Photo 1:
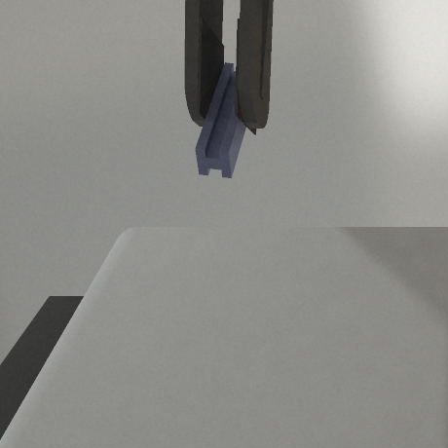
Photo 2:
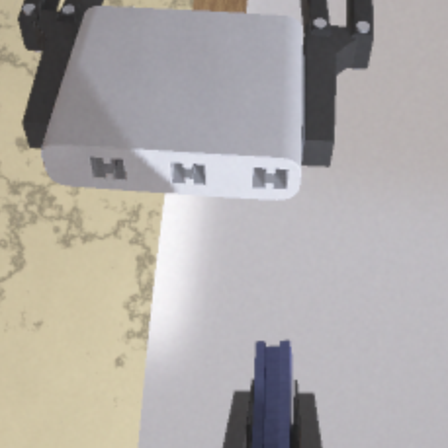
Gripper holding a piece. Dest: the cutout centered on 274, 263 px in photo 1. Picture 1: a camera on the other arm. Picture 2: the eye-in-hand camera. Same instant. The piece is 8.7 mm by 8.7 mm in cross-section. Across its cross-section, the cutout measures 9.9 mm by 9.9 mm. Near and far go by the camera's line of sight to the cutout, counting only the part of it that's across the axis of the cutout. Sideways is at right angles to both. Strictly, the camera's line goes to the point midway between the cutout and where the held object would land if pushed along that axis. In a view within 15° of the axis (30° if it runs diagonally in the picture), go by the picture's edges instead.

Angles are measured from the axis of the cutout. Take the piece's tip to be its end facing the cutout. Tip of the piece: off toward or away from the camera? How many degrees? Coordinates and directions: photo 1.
Away, 8°
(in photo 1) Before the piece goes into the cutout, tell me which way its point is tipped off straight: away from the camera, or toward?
Away
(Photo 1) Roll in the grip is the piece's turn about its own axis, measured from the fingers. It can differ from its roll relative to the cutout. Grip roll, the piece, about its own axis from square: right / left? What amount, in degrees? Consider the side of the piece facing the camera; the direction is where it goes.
7 degrees right
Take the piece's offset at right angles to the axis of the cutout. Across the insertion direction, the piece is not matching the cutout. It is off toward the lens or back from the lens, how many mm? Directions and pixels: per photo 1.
Back from the lens, 16.8 mm.
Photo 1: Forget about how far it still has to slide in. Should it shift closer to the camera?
Yes
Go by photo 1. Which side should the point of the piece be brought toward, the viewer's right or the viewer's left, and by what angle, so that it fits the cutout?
The viewer's left, 4°
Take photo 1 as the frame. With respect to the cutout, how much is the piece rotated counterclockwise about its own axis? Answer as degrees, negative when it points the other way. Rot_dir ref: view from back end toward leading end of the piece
9
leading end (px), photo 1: (213, 163)
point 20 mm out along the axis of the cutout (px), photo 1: (290, 213)
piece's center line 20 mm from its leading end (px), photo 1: (227, 118)
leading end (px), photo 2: (274, 349)
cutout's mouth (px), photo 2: (187, 174)
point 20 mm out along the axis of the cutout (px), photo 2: (180, 232)
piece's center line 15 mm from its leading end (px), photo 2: (273, 400)
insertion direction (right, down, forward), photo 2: [0.00, -0.73, 0.68]
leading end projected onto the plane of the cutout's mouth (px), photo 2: (278, 189)
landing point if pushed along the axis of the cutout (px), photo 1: (157, 280)
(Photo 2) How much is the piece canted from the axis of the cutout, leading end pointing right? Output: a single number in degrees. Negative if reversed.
0
